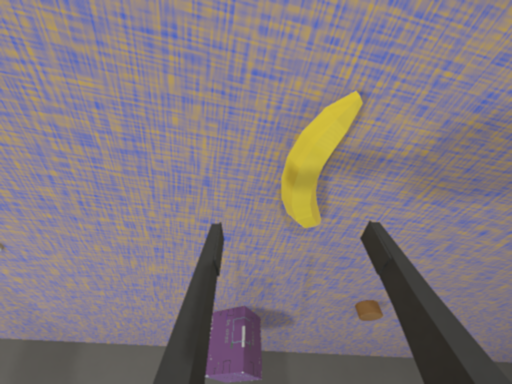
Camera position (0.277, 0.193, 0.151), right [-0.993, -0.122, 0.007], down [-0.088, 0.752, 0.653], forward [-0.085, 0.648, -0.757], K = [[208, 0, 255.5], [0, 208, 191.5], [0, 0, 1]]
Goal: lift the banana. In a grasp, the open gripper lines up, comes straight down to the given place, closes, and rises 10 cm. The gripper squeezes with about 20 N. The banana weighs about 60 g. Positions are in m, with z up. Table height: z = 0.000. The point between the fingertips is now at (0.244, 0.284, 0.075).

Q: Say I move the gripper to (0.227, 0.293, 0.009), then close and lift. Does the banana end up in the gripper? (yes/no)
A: yes

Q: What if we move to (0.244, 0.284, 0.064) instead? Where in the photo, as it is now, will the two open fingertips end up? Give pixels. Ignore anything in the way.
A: (225, 216) and (356, 214)

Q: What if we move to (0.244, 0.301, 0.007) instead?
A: (231, 180) and (324, 179)

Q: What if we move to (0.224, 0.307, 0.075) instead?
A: (252, 255) and (376, 254)

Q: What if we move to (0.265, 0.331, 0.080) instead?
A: (190, 276) and (307, 275)

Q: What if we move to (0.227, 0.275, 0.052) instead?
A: (253, 194) and (380, 193)

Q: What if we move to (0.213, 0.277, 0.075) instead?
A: (278, 227) and (421, 226)
